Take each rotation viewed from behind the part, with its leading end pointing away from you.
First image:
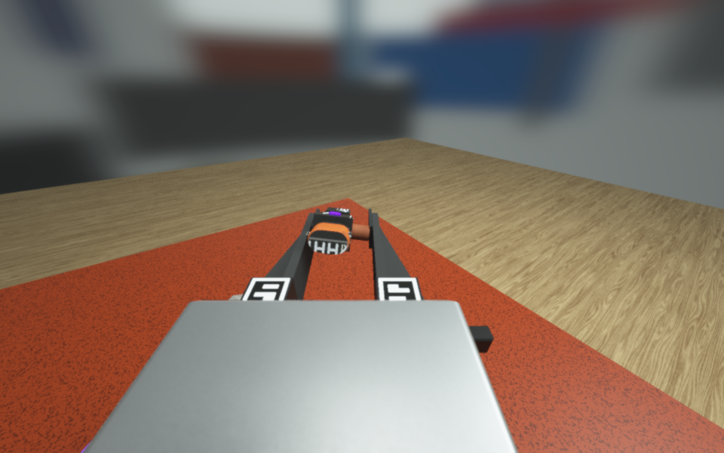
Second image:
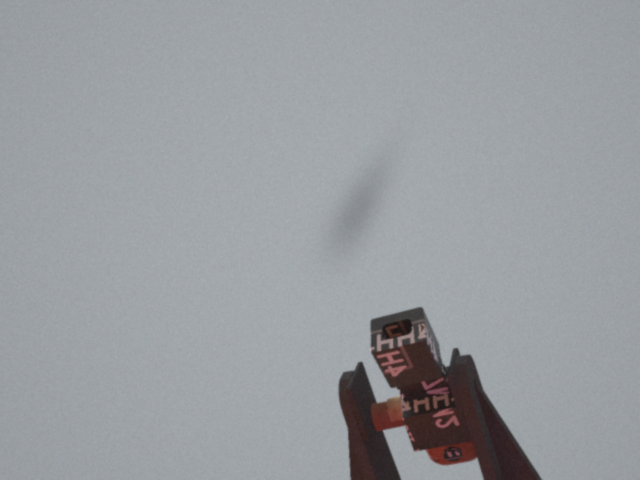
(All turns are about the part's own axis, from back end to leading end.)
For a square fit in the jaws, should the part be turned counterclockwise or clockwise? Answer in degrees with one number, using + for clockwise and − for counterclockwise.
-7

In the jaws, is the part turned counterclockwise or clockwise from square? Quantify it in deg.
7° clockwise
